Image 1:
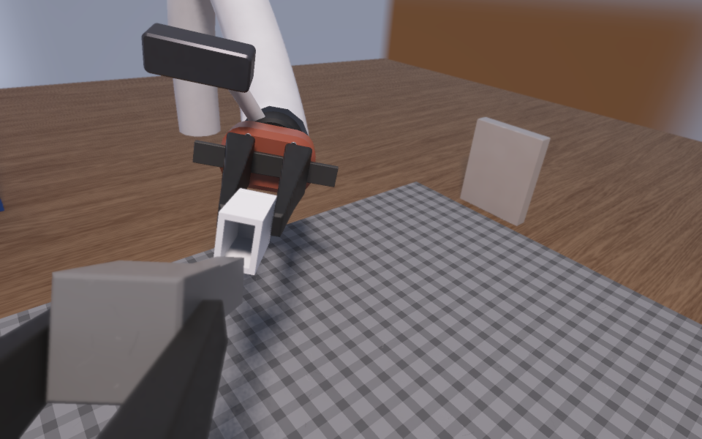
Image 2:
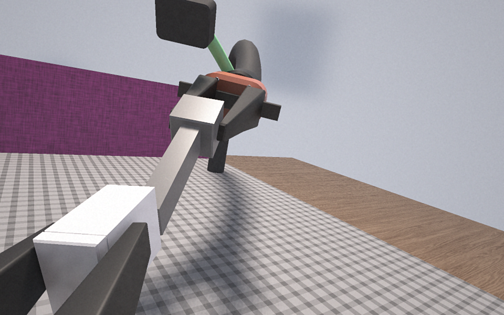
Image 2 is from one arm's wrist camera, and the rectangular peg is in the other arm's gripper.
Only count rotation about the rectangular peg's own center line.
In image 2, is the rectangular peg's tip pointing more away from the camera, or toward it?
toward

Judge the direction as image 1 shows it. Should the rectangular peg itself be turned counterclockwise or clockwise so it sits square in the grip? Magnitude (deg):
counterclockwise, 2.9 degrees

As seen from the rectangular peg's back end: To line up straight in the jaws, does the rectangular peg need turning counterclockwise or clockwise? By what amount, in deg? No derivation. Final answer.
counterclockwise, 2.9 degrees
